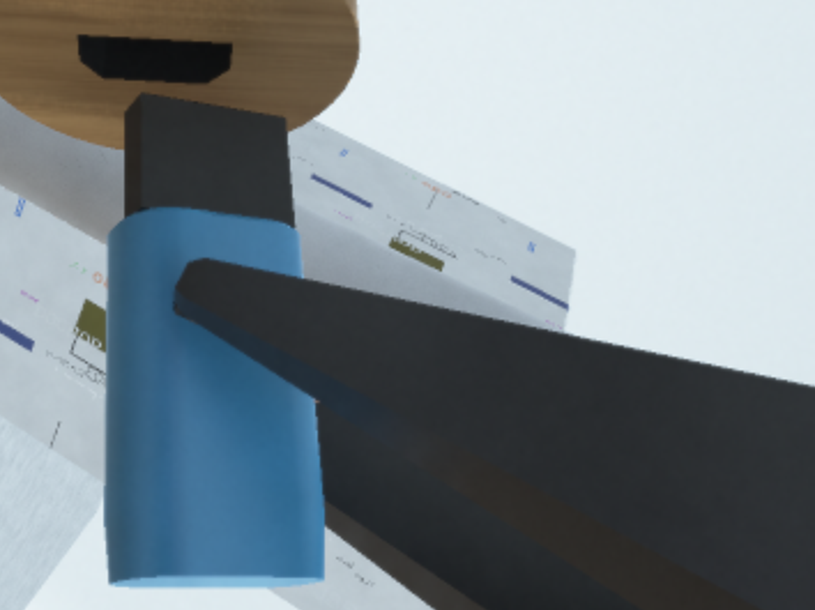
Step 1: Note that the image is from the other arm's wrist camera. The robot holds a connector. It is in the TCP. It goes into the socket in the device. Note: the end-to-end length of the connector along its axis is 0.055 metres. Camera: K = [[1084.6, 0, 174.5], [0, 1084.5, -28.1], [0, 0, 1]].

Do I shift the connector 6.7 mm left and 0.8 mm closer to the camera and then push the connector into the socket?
No. Swing the connector's tail end 4° left and 7° closer to the camera, pivoting on its tip. Twist it 22° counterclockwise, as seen from its tail end. Then make that move, and push it straight in.
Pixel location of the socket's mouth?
(154, 60)
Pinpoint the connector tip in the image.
(199, 119)
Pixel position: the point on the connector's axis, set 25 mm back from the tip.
(206, 304)
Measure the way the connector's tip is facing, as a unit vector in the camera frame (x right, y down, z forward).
[-0.02, -0.83, 0.55]
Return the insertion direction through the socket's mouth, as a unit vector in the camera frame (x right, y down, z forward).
[0.05, -0.76, 0.65]
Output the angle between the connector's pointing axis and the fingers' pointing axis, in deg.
63
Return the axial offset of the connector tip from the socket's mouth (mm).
8.7
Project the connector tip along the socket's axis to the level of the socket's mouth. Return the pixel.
(202, 66)
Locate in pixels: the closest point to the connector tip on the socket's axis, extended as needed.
(150, 113)
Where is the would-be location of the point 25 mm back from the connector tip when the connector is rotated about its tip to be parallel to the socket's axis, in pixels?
(192, 294)
